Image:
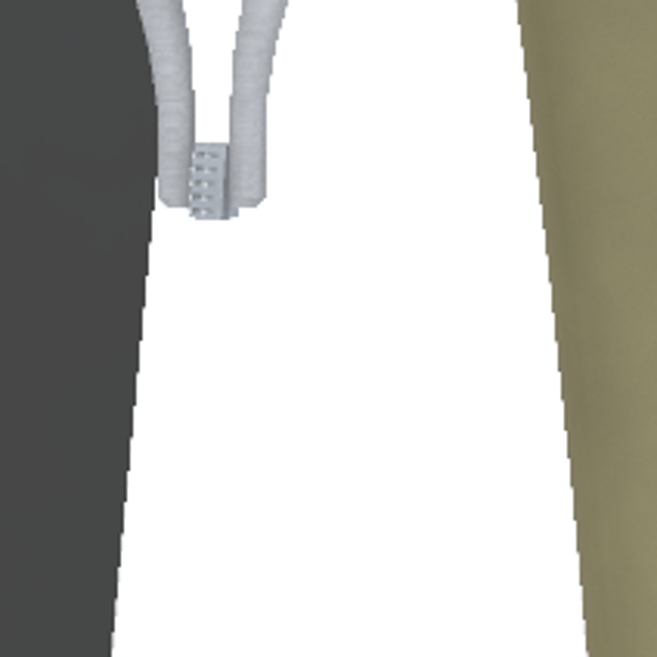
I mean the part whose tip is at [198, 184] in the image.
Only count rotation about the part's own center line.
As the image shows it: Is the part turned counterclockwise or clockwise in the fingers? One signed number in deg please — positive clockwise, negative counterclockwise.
+5
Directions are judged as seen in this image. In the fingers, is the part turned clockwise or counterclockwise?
Clockwise
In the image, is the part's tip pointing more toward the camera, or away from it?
Toward
